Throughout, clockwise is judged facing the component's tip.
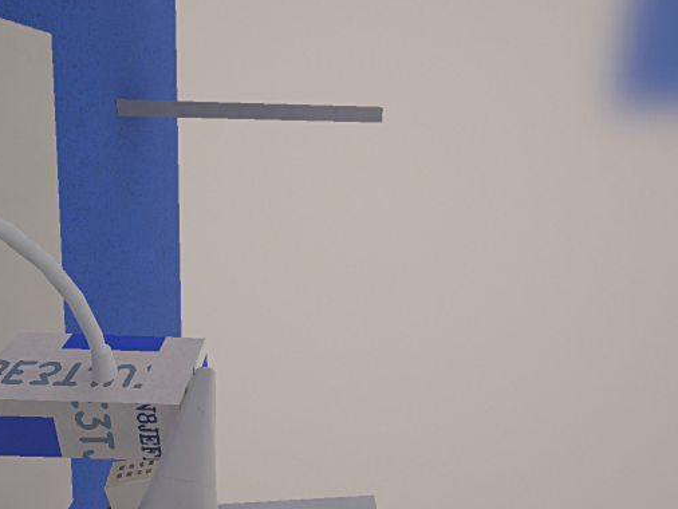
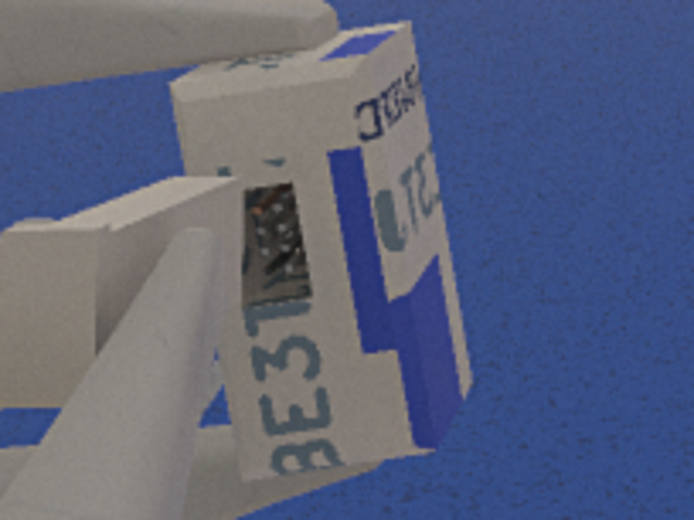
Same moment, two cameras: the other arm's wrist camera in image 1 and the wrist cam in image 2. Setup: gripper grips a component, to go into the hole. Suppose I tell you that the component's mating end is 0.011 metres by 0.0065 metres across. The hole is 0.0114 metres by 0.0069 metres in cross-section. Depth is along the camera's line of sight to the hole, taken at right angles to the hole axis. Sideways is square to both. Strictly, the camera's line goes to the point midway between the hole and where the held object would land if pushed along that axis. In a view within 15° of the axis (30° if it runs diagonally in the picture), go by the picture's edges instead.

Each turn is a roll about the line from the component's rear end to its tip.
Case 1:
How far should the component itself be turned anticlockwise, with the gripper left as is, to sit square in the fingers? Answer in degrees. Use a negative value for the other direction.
5.5
